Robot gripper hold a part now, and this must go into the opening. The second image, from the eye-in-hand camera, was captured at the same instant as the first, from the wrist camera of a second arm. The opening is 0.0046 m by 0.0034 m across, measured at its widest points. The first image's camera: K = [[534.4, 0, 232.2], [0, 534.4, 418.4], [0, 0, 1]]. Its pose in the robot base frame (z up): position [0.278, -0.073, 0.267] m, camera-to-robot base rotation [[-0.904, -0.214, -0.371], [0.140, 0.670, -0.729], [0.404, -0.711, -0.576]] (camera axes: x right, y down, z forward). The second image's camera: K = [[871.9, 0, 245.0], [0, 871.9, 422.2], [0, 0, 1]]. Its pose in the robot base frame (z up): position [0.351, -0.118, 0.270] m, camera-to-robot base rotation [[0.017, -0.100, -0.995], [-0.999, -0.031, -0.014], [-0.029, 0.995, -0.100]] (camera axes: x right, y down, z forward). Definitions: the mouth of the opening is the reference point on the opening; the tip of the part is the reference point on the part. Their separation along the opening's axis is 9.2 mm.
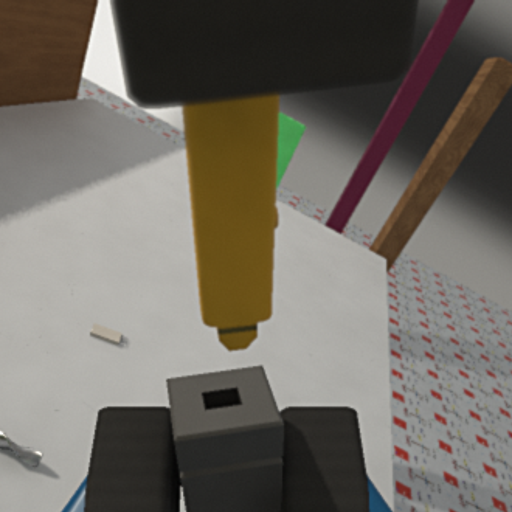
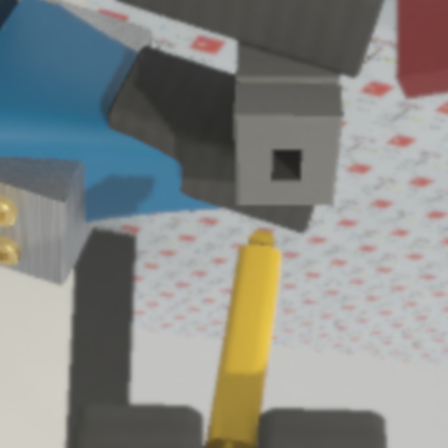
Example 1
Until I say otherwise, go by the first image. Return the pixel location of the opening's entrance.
(221, 398)
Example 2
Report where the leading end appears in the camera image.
(236, 346)
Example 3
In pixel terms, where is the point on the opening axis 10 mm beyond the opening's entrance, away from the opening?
(216, 329)
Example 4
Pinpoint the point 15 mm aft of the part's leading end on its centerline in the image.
(233, 215)
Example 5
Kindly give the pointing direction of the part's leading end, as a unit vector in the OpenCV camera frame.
[0.03, 0.66, 0.75]
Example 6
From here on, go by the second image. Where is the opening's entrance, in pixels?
(286, 165)
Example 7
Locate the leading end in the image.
(263, 235)
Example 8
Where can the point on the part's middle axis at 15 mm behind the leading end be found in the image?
(247, 344)
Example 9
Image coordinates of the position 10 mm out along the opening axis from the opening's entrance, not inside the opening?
(287, 229)
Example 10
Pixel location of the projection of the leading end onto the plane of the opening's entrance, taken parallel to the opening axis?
(264, 177)
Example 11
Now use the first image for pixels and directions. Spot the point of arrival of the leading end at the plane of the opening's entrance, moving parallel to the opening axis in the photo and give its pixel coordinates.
(239, 409)
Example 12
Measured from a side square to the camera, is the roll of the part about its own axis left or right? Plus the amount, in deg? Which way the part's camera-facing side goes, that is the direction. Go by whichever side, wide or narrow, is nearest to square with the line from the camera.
8° right
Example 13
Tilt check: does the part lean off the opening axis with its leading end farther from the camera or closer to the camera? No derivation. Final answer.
Farther
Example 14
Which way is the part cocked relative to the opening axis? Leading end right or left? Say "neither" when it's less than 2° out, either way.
neither
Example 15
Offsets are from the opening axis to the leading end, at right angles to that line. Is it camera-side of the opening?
Yes.
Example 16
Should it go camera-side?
No.
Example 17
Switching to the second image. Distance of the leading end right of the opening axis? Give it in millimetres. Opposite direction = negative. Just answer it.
-2.6
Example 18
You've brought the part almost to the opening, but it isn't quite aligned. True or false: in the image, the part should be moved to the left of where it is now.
False
